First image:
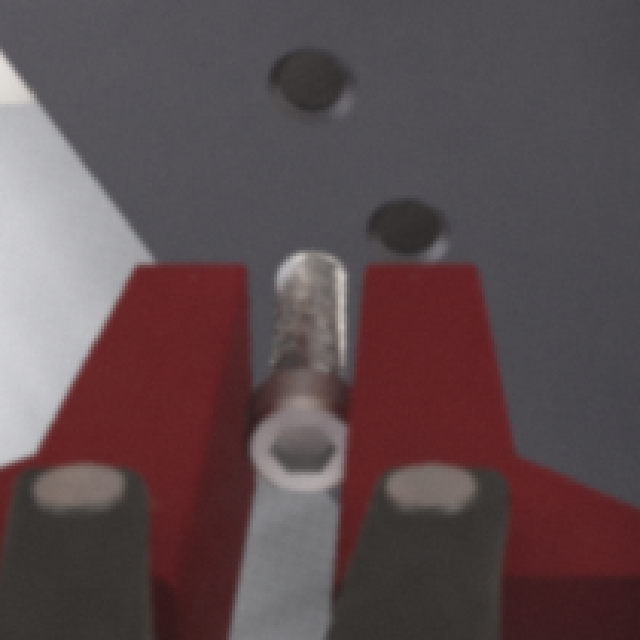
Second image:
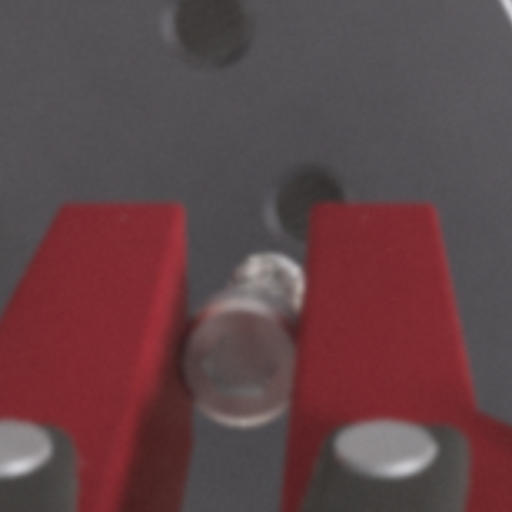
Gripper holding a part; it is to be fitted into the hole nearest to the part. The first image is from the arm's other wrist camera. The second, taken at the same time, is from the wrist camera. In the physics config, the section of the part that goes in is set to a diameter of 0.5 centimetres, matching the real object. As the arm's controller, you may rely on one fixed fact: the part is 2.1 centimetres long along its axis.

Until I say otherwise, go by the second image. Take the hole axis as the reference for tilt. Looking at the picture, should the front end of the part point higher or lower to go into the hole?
lower

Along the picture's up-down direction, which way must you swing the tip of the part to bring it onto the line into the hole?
Downward

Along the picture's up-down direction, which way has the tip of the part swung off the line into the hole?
Upward

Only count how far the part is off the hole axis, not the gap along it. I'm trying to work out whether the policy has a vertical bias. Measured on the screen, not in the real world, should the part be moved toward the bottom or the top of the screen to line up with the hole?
Top

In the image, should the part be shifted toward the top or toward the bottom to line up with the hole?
Toward the top

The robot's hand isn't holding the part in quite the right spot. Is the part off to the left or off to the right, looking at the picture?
It's off to the left.

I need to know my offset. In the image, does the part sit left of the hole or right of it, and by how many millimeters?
Left of it, 1.6 mm
